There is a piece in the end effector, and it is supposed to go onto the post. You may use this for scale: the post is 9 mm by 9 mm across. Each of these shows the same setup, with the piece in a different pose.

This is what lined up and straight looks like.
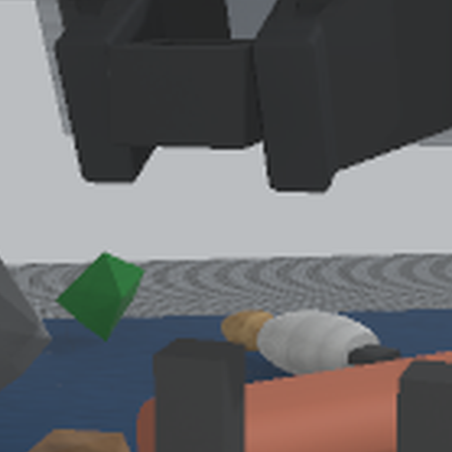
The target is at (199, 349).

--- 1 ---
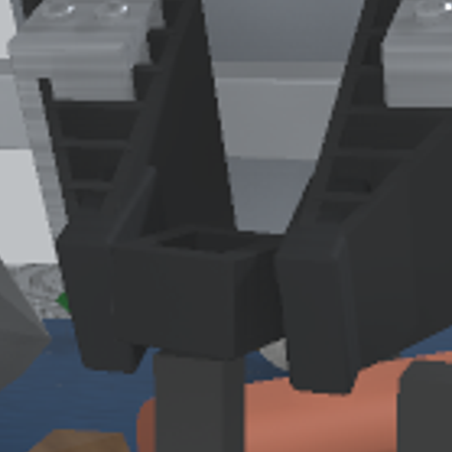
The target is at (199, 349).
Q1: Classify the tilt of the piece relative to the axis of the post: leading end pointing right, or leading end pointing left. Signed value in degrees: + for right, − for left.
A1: 0.0
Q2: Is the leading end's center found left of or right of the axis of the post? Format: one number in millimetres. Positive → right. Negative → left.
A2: 1.2
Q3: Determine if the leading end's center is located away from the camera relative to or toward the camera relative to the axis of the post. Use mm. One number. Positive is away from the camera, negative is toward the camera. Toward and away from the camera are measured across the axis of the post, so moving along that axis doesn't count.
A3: -5.3
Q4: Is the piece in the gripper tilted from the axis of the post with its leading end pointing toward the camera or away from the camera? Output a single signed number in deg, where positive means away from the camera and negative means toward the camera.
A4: 0.0
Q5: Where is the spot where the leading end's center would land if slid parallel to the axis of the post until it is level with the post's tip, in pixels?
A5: (209, 360)
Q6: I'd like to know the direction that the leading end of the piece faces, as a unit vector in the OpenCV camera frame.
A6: [0.02, 0.98, 0.20]

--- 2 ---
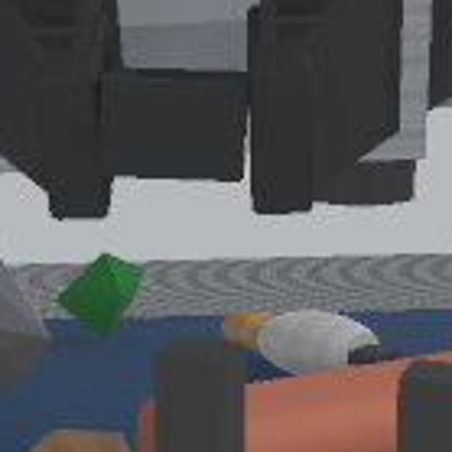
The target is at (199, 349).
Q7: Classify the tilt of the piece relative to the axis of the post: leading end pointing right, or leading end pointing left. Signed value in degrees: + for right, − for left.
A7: -2.5
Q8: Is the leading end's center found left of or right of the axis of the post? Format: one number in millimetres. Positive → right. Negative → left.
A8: -3.0
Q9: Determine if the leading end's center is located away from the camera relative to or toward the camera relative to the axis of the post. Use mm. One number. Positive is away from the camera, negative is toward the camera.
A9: 1.7
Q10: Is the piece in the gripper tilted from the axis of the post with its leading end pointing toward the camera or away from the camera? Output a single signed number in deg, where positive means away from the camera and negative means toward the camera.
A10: 0.5
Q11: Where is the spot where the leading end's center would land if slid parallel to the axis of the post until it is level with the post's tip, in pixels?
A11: (175, 345)
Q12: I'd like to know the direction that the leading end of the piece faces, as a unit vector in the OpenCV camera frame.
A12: [-0.02, 0.98, 0.21]

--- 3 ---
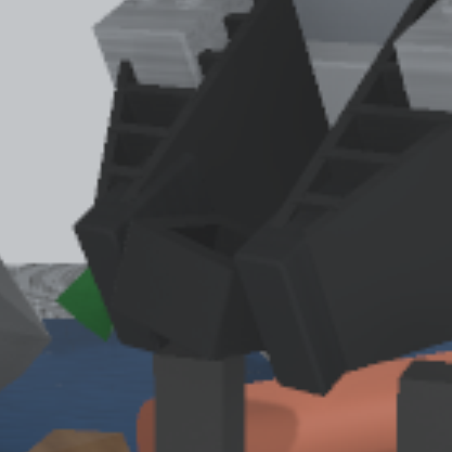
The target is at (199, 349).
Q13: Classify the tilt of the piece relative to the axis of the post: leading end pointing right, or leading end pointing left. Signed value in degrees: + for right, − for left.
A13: -14.0
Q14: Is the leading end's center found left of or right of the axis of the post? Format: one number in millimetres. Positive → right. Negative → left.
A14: 0.3
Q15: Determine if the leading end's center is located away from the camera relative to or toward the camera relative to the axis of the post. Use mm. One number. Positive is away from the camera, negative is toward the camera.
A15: 0.2
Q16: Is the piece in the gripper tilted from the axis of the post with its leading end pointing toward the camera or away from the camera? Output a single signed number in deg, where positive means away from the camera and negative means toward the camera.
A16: 5.2
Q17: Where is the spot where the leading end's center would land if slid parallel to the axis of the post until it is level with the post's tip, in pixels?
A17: (201, 348)
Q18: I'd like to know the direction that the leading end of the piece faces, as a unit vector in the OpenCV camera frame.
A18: [-0.21, 0.93, 0.30]

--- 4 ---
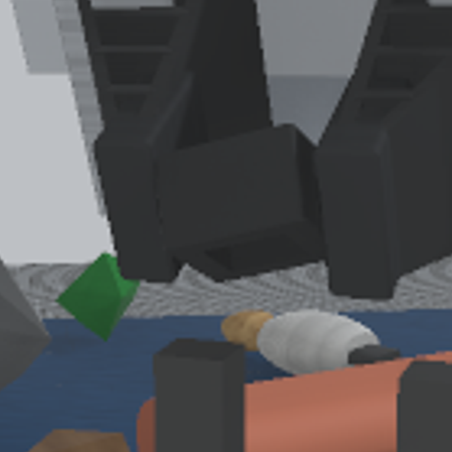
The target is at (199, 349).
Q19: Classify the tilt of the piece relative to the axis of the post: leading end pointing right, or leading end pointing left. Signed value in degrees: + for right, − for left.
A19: 6.1
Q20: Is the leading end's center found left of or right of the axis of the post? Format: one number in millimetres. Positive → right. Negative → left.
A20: 6.9
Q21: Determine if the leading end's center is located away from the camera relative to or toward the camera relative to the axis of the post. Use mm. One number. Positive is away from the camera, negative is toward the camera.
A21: -9.4
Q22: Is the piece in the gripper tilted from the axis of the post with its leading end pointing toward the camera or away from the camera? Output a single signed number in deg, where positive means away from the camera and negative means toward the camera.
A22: -29.1
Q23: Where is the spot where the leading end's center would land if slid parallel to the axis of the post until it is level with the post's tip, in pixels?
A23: (257, 370)
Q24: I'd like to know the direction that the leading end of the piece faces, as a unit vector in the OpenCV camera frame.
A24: [0.07, 0.95, -0.31]

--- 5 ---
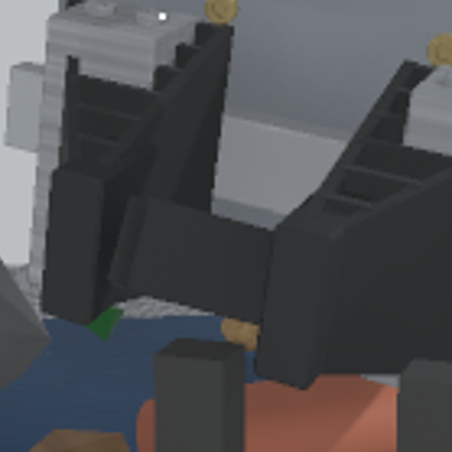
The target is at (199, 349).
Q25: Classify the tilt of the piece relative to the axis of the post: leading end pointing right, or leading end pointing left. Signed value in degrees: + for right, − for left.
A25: -15.3
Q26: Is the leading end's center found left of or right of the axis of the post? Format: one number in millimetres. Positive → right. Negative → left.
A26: -2.5
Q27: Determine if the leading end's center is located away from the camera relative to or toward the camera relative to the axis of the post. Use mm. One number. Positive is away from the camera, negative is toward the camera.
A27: 0.8
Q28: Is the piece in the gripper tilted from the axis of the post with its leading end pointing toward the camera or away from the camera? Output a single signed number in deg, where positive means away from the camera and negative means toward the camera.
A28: -11.8
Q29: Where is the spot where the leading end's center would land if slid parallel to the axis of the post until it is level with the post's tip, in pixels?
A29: (179, 347)
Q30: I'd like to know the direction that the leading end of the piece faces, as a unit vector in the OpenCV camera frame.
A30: [-0.26, 0.97, 0.02]

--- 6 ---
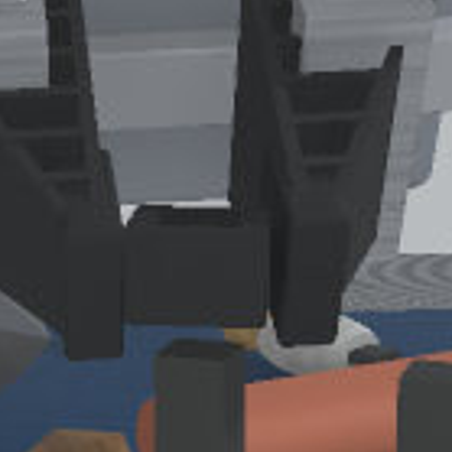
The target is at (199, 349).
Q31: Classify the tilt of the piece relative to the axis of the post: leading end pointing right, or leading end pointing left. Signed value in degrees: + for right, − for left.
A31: -1.0
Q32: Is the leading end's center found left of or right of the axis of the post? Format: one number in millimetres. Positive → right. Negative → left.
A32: -0.2
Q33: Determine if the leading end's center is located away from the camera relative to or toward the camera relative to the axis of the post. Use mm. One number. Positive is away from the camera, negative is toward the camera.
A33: -0.2
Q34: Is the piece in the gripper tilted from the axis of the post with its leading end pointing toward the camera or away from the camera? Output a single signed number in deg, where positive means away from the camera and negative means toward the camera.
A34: 0.5
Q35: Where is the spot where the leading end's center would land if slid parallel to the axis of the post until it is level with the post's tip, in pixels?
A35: (198, 349)
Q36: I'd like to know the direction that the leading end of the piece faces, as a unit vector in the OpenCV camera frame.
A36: [0.01, 0.98, 0.21]
